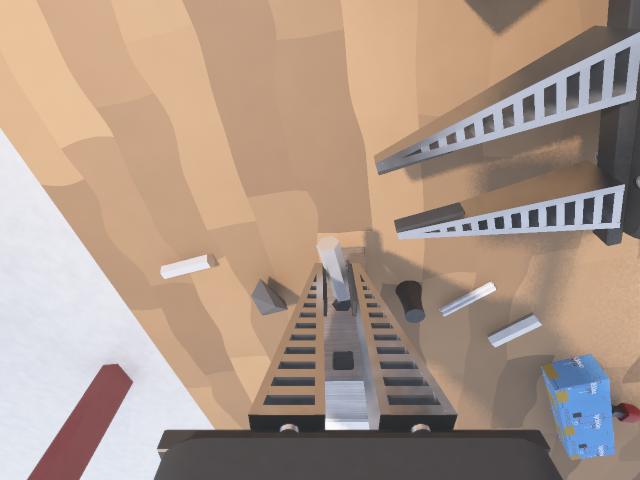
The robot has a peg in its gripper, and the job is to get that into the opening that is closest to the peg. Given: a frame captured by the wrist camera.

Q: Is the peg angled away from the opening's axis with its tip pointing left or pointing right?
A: right
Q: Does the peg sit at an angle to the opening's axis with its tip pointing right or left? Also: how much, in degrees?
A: right, 8 degrees
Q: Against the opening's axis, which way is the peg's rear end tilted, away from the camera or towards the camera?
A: towards
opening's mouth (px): (342, 303)
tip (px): (343, 293)
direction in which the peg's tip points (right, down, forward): [0.24, 0.73, 0.64]
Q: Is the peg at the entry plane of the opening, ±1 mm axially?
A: no
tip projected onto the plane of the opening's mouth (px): (344, 303)
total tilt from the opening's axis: 11 degrees
